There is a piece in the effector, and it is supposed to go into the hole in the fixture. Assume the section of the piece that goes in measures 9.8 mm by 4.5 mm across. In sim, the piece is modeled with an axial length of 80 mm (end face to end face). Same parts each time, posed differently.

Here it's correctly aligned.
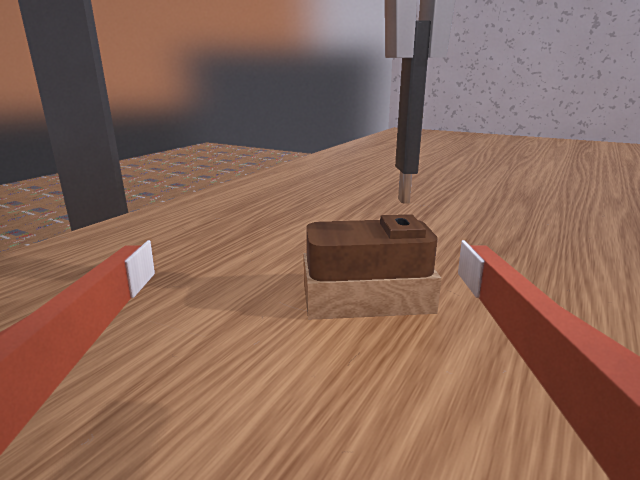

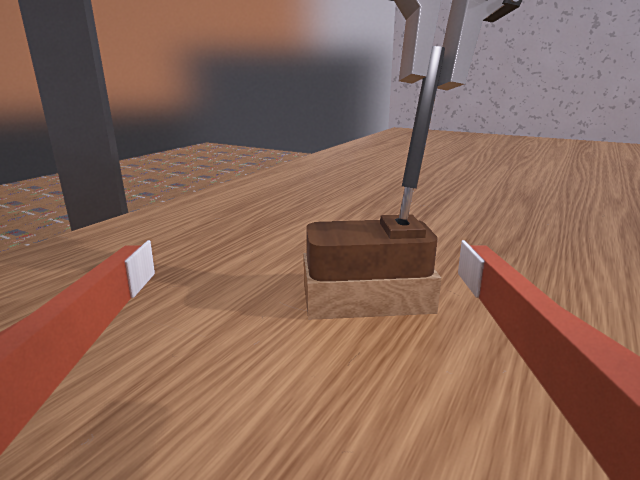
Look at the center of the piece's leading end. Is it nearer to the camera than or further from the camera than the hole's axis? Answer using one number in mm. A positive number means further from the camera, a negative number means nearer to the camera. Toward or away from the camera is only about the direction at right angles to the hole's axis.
-1.4
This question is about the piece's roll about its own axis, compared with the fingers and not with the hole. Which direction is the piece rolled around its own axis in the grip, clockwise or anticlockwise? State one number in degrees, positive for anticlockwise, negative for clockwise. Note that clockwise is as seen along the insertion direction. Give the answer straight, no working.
-19
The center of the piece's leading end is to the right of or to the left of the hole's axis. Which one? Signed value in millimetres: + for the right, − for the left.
+0.3
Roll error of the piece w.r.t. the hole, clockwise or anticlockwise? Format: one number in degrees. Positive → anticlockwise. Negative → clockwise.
-19

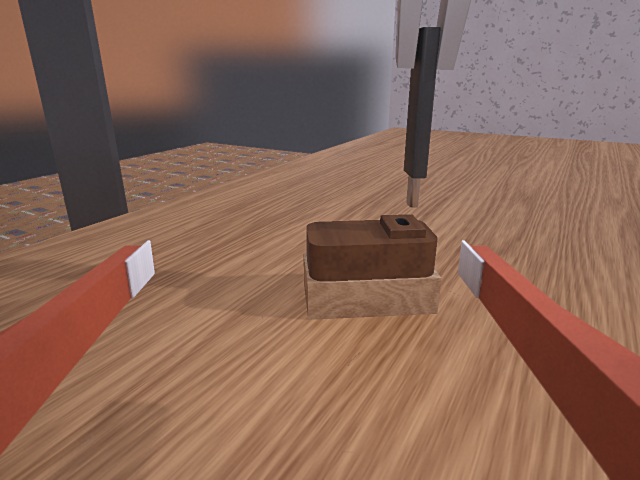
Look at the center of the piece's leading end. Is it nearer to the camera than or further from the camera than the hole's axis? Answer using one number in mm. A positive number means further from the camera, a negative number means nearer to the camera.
+1.4
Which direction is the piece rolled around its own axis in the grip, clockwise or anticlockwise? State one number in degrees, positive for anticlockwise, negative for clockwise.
+10
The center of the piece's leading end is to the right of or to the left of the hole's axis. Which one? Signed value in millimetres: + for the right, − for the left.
+4.2
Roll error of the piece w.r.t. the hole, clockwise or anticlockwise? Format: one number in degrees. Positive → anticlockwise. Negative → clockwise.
-1

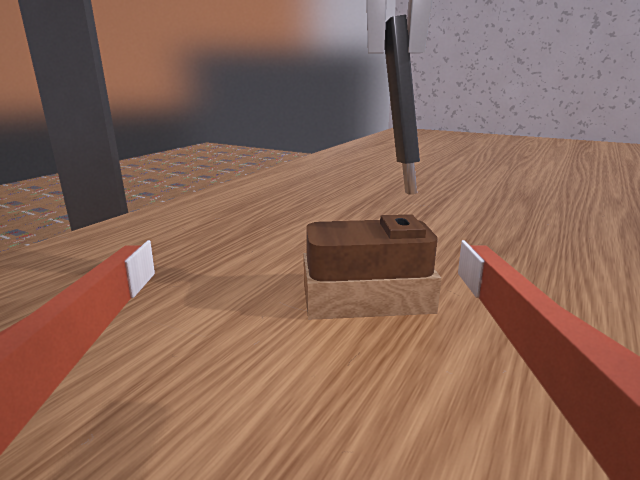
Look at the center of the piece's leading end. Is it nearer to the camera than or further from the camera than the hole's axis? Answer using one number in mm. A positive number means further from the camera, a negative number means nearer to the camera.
+3.4
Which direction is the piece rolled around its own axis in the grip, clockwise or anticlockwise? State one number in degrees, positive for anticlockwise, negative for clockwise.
+12
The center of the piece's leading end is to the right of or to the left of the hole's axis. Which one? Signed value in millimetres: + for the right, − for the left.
+3.3
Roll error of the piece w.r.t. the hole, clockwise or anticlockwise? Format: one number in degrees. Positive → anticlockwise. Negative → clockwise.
+1
